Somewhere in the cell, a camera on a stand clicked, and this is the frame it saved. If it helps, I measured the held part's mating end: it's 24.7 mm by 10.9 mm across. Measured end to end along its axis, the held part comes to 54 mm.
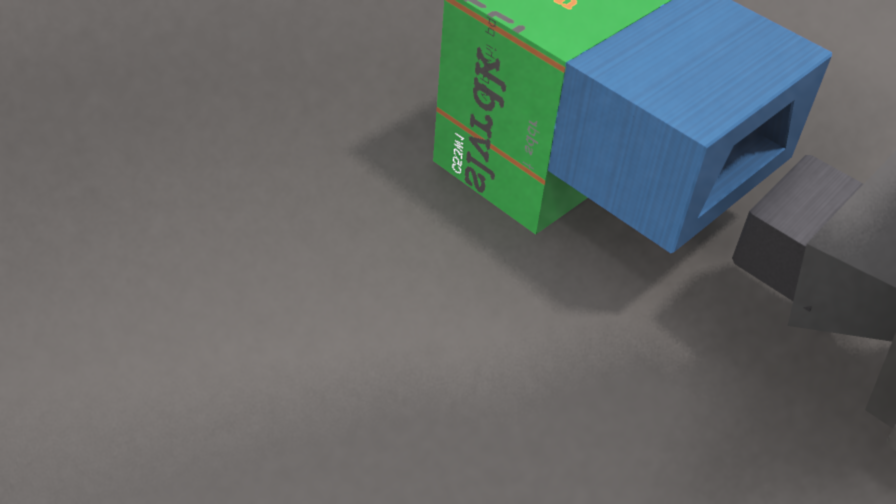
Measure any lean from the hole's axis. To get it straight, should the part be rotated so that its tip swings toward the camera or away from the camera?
Toward the camera
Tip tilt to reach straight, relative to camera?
2° toward the camera.
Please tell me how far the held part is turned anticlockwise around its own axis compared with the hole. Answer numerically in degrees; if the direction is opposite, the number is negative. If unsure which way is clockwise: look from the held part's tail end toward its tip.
14
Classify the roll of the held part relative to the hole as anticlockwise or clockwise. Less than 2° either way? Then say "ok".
anticlockwise
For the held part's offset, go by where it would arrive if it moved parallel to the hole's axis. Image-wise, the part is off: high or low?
Low
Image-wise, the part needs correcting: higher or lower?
Higher
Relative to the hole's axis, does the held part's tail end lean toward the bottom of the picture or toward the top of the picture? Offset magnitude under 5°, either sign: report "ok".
ok
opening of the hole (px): (753, 153)
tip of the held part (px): (774, 200)
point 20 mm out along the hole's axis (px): (850, 210)
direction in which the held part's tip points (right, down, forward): [-0.69, -0.52, 0.50]
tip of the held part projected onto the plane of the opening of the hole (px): (737, 177)
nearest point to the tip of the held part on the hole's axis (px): (791, 175)
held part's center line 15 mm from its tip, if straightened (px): (847, 245)
